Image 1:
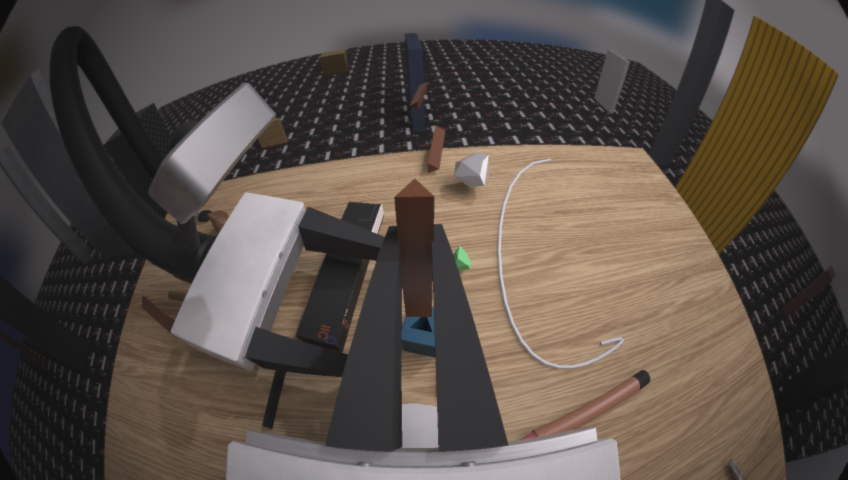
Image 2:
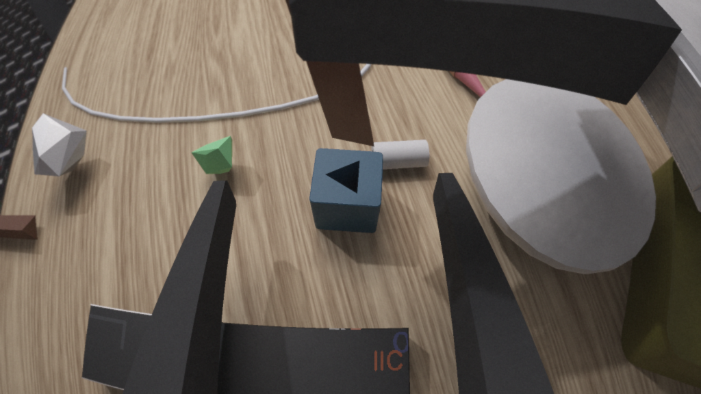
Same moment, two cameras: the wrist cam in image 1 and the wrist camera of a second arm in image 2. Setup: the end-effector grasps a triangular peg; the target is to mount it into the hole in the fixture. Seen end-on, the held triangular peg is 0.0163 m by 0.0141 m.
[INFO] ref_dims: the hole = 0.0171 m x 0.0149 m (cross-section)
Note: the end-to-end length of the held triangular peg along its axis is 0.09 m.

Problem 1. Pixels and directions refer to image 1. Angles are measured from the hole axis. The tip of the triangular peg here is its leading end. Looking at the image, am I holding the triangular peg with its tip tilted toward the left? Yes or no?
Yes
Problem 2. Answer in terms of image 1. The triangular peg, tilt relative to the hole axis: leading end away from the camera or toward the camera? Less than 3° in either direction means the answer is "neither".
toward
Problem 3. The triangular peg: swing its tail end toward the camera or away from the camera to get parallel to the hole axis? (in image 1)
toward
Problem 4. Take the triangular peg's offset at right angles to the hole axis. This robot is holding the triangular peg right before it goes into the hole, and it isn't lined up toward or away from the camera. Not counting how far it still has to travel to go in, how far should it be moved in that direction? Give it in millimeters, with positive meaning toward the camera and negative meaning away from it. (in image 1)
-3.3 mm
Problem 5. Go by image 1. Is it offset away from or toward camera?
Toward
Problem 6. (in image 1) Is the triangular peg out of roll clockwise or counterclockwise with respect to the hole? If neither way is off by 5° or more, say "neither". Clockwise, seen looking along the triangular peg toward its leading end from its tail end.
counterclockwise
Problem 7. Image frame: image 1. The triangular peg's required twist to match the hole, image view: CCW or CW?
CW
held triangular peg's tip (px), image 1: (418, 310)
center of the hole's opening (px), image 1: (422, 324)
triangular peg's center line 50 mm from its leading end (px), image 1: (416, 256)
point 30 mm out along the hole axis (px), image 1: (420, 307)
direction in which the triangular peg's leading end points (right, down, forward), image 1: [0.00, 0.72, 0.69]
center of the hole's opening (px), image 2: (347, 175)
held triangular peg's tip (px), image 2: (357, 131)
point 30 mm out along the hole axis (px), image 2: (347, 135)
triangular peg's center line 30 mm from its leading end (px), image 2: (342, 72)
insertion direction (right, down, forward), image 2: [0.00, 0.46, 0.89]
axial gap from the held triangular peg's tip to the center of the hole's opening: 32.7 mm
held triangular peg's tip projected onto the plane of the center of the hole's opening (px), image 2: (355, 176)
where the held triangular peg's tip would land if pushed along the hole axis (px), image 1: (421, 328)
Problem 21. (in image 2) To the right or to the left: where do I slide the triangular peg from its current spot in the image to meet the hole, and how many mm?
To the left, 3.6 mm
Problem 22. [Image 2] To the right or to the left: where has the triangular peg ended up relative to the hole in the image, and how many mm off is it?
To the right, 3.6 mm
